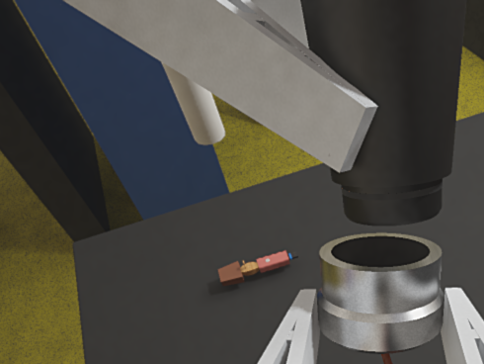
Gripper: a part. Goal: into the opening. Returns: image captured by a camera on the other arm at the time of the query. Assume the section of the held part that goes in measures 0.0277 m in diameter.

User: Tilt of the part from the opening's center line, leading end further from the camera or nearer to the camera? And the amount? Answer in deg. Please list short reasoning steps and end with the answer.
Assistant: Leading end at [392, 212]
50 mm back along its center line: [383, 4]
If it were straight, that would be at [395, 4]
The difference has a component of 1.2 px nearer to the camera
At about 0.82 px/mm, that's 1.2 / 0.82 = 1.5 mm
Its back end leans asin(1.5 / 50) = 2° that way, so its leading end points further from the camera
Answer: 2 degrees further

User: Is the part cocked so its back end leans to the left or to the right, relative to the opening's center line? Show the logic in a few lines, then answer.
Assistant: Leading end at [392, 212]
50 mm back along its center line: [383, 4]
If it were straight, that would be at [395, 4]
The difference has a component of 11.9 px to the left
At about 4.23 px/mm, that's 11.9 / 4.23 = 2.8 mm
Its back end leans asin(2.8 / 50) = 3° that way, so its leading end points to the right
Answer: left

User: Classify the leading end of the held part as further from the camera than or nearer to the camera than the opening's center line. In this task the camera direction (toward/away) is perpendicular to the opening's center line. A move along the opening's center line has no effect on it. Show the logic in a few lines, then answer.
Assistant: Leading end at [392, 212], opening at [380, 250]
Gap along the axis ≈ 9.6 mm
Pushed straight in, it lands at [392, 244]
Its miss has a component of 5.1 px further from the camera
Scale that way ≈ 1.07 px/mm
Offset = 5.1 / 1.07 = 4.8 mm
Answer: further

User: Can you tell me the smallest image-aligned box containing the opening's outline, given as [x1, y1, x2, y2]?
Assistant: [331, 236, 429, 267]

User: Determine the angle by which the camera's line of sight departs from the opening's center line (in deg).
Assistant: 72

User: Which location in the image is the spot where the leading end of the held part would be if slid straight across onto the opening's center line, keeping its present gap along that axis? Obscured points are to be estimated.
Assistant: [380, 216]
